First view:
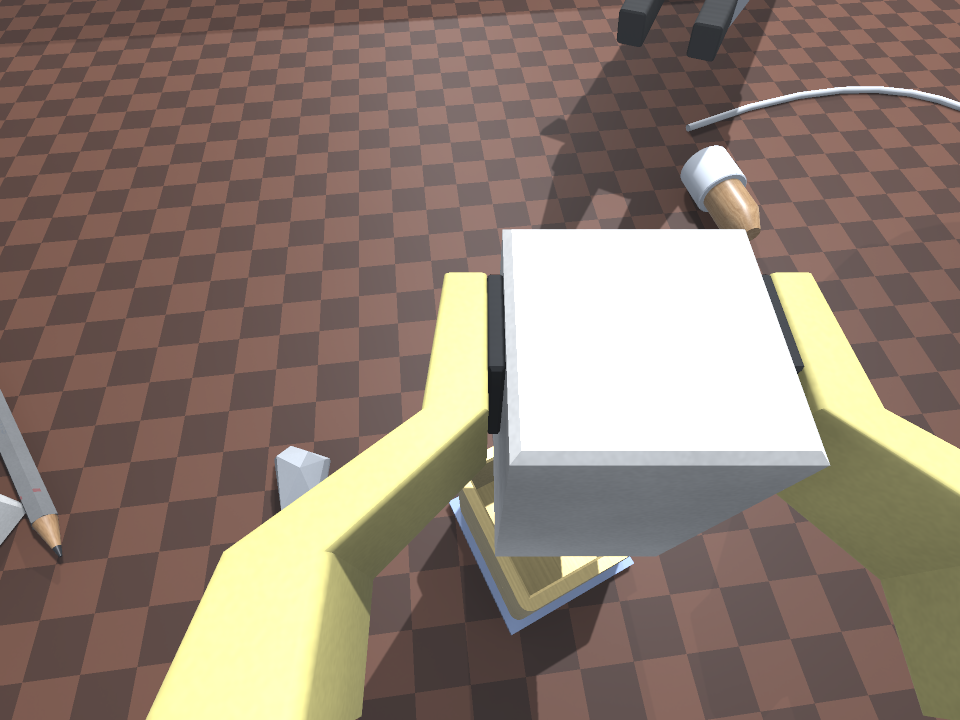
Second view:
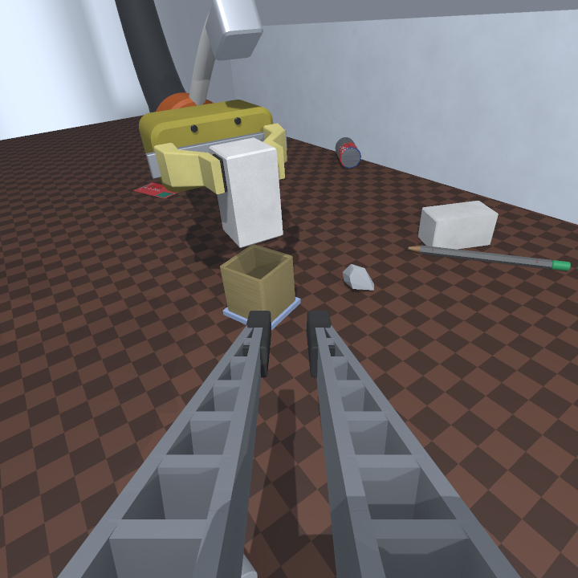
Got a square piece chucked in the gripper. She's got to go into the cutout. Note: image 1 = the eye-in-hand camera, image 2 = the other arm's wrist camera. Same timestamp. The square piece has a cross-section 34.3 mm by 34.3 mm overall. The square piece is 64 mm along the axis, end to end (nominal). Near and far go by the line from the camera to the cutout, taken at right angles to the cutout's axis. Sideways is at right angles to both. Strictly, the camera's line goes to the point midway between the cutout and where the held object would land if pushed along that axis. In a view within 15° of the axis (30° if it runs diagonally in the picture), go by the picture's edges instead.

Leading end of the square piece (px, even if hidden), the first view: [567, 478]
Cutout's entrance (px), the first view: [554, 499]
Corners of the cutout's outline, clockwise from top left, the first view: [467, 471], [574, 419], [646, 529], [530, 595]
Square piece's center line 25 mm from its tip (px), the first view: [587, 440]
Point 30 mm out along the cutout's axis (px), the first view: [571, 465]
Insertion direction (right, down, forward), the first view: [0.00, 0.50, 0.87]
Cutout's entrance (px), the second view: [256, 261]
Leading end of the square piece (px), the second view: [252, 233]
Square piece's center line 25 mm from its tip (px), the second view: [248, 202]
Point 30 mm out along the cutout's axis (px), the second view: [252, 227]
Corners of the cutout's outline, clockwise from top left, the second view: [224, 266], [253, 246], [288, 257], [260, 278]
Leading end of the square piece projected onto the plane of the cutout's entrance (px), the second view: [256, 260]
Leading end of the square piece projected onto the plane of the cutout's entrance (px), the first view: [554, 504]

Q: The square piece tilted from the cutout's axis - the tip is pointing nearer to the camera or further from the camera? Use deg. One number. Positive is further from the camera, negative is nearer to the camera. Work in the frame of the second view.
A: 0.0

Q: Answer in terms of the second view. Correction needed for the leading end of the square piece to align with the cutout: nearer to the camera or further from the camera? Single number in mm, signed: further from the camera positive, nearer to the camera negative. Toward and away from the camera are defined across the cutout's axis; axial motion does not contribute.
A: -1.4

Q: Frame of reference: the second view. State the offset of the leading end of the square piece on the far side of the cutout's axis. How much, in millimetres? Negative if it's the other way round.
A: +1.4

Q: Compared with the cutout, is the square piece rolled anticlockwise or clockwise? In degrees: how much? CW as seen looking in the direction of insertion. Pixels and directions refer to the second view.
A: 26.8 degrees clockwise
